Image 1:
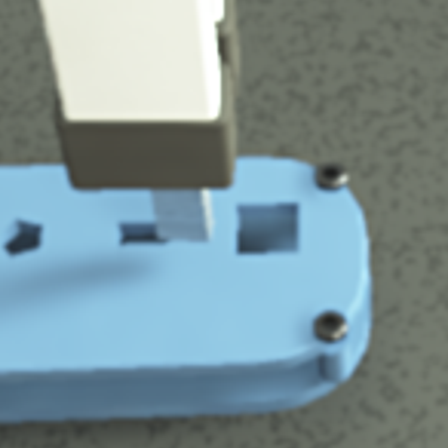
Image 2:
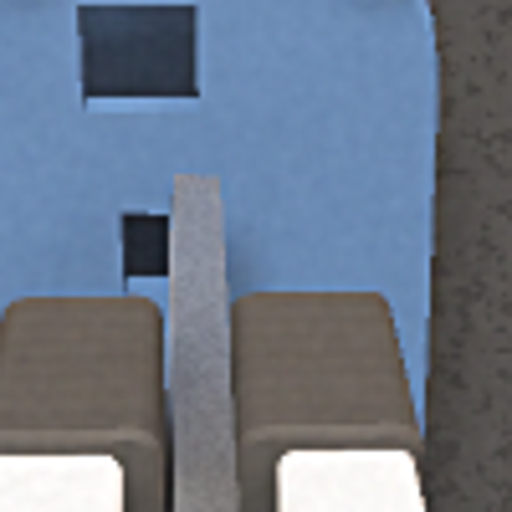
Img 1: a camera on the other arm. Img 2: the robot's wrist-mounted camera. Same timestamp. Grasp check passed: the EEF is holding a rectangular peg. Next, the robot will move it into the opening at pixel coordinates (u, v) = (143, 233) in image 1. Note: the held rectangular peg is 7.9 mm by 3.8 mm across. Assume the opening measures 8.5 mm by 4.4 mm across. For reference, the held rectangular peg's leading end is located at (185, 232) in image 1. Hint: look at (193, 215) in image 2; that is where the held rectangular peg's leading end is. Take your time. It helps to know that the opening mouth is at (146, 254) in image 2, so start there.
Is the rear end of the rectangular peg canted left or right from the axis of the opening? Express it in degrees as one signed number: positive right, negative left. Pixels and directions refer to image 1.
2
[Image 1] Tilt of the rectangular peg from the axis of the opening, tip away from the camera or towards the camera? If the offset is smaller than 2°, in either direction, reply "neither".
away
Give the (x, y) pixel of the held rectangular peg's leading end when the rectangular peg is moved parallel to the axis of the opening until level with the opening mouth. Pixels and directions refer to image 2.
(197, 181)
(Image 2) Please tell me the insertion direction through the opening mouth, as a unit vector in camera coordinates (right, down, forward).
[0.08, -0.39, 0.92]
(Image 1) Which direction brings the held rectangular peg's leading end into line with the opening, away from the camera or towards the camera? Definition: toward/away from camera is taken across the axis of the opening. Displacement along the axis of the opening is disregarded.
away
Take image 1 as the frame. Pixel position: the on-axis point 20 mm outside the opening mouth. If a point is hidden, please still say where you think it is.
(124, 149)
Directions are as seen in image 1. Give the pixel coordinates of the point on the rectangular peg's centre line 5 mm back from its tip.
(183, 213)
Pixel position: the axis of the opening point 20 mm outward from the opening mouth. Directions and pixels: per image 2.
(124, 391)
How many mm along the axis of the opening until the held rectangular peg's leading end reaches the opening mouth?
5.8 mm
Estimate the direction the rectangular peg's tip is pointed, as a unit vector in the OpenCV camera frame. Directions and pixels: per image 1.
[-0.02, 0.52, 0.85]
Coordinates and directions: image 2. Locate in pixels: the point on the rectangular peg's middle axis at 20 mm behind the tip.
(197, 345)
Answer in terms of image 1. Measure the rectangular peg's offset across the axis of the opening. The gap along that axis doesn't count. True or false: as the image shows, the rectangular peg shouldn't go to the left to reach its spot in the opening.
False
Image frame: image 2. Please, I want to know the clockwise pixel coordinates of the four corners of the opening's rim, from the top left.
(120, 213), (169, 214), (172, 294), (124, 293)
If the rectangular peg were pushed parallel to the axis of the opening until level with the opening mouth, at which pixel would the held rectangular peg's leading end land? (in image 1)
(190, 255)
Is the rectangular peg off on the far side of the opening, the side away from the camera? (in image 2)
No
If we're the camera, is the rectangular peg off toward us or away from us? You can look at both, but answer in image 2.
toward us
